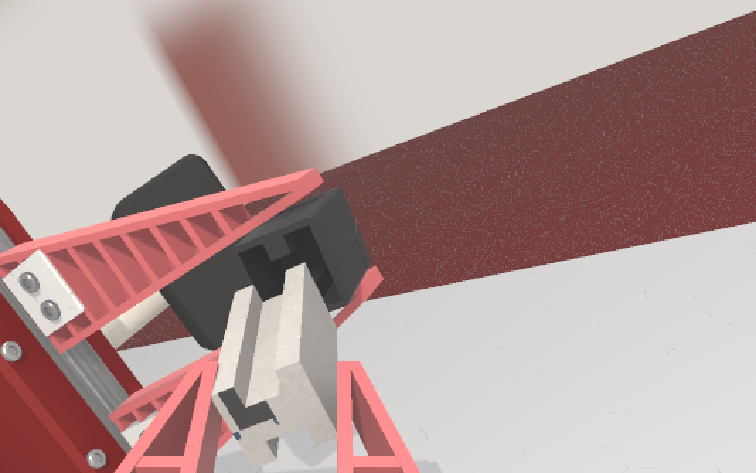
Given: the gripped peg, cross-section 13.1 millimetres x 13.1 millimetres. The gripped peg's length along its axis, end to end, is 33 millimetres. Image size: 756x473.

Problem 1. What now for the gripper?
Swing the gripped peg's tail end 13° left and 3° up in the image, pivoting on its tip. Shift the gripped peg 2.5 mm left and 1.9 mm up in the image. Then slide it straight in.

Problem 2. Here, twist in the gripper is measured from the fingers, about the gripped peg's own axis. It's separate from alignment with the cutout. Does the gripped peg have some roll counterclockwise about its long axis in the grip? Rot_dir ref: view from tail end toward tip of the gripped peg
Yes

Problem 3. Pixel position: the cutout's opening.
(289, 276)

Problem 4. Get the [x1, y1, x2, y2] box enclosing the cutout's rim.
[241, 228, 338, 321]

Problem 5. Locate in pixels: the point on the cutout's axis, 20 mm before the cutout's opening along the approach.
(256, 318)

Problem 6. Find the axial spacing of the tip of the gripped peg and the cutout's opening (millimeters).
11.2 mm

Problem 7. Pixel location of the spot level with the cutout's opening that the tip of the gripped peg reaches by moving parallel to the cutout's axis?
(303, 287)

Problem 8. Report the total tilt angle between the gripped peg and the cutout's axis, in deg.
14°
